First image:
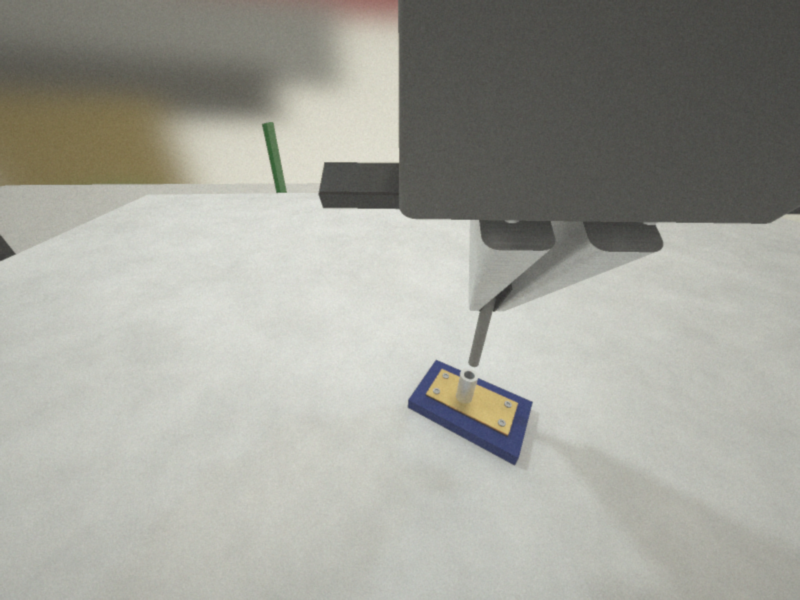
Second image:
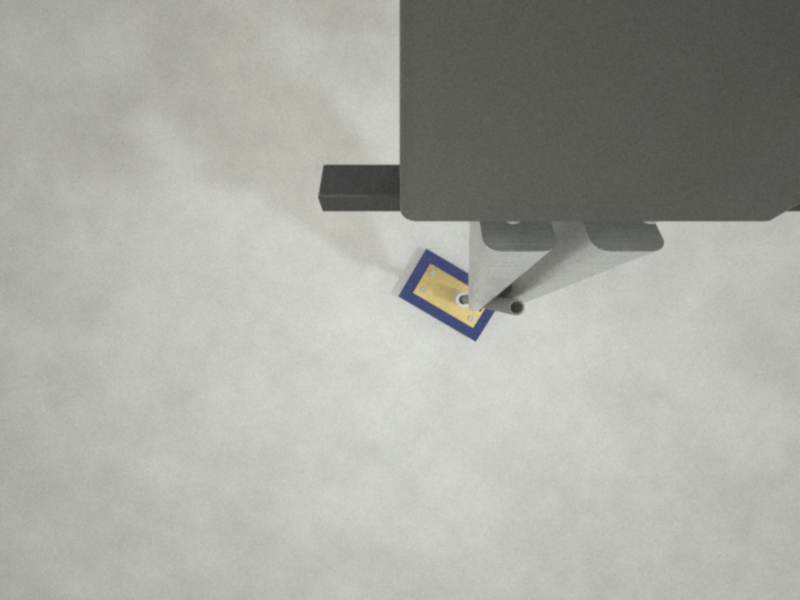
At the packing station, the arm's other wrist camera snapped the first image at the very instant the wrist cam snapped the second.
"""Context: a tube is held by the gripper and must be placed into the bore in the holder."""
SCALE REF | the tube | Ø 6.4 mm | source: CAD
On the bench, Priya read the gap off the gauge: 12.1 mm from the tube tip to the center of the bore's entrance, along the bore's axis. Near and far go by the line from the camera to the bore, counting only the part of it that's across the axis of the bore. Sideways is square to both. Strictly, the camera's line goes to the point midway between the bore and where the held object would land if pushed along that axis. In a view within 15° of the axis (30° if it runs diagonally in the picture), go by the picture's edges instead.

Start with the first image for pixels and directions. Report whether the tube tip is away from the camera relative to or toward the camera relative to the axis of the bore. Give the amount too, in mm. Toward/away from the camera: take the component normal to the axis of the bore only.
Toward, 1.1 mm
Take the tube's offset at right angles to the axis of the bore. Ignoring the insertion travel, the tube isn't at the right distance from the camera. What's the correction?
Move it farther from the camera.
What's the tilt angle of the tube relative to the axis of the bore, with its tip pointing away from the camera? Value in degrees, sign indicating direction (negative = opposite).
2.6
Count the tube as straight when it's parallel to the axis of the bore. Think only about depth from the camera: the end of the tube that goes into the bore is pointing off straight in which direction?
Away from the camera
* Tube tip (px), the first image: (473, 363)
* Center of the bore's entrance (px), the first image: (469, 374)
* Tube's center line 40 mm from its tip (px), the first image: (486, 312)
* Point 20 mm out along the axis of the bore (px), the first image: (474, 352)
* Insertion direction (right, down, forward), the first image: [-0.03, 0.83, 0.56]
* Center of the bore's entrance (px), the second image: (463, 299)
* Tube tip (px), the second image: (466, 299)
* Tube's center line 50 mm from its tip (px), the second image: (490, 303)
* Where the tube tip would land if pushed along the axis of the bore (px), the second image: (463, 297)
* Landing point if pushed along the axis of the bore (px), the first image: (470, 376)
